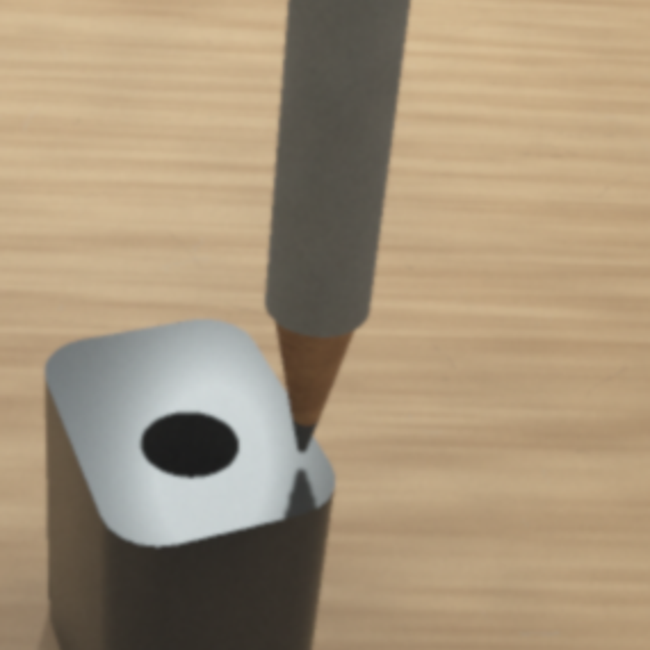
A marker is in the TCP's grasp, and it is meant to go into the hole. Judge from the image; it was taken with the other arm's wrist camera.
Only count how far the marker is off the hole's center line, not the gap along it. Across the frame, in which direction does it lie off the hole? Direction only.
right
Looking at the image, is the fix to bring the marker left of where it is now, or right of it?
The fix is to bring it left.
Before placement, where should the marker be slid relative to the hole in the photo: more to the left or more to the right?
It should be slid more to the left.
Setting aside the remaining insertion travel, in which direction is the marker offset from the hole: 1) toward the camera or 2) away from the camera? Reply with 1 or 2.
1
